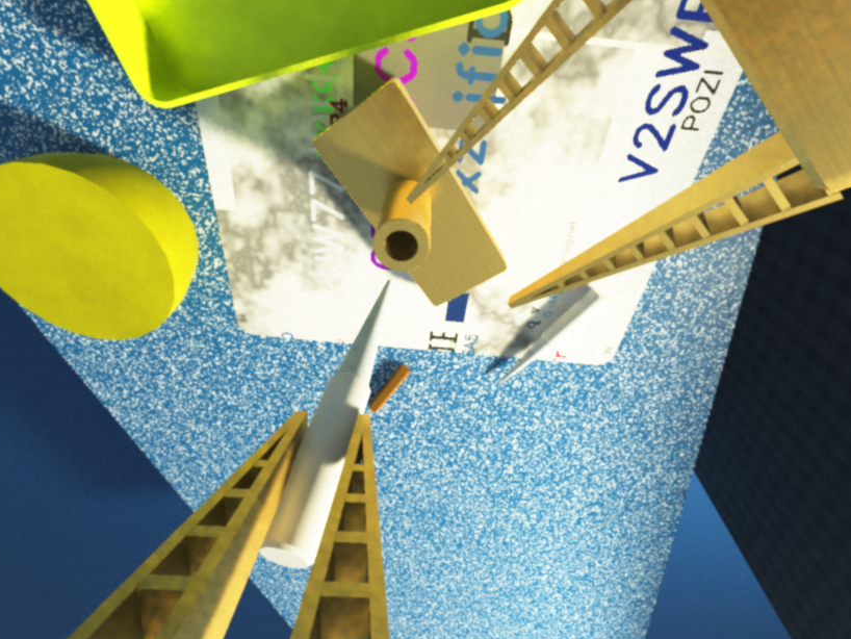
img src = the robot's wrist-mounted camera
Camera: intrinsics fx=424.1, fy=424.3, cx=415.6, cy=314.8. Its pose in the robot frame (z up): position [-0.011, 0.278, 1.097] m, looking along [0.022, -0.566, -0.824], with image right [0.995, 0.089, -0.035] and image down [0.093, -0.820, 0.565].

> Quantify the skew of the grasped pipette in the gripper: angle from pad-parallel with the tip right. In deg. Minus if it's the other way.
9.2
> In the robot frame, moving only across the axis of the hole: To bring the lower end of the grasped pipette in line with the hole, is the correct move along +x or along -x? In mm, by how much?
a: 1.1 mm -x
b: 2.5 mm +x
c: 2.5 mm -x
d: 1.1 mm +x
b
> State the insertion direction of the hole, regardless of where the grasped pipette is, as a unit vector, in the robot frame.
[0.00, 0.00, -1.00]
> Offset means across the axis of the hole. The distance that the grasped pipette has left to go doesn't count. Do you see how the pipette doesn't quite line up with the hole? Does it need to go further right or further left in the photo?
It needs to go further right.
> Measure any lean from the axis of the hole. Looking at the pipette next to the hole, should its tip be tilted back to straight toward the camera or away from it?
Its tip should be tilted back away from the camera.
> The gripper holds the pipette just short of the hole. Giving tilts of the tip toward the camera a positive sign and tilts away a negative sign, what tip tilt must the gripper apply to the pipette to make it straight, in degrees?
-8.7°
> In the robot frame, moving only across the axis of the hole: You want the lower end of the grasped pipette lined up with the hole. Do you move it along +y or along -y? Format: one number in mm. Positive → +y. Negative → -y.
-0.3
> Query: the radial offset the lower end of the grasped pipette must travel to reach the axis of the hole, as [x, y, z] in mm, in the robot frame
[2.5, -0.3, 0.0]
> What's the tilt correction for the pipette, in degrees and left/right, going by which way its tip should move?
7.2° left
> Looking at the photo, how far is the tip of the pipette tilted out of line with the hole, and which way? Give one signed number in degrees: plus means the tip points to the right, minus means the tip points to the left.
7.2°
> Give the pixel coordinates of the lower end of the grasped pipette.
(389, 281)
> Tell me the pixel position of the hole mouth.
(401, 246)
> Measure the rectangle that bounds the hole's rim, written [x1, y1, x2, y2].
[384, 230, 418, 261]
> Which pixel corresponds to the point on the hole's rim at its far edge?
(398, 261)
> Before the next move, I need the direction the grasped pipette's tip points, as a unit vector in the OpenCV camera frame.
[0.18, -0.66, 0.73]
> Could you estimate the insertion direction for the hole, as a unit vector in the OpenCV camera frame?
[0.03, -0.57, 0.82]
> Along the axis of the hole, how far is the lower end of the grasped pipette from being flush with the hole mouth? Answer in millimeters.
32.9 mm
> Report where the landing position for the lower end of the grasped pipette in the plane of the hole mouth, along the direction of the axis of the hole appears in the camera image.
(395, 245)
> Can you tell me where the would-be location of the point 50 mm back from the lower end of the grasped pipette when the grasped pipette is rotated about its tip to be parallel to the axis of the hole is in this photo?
(374, 367)
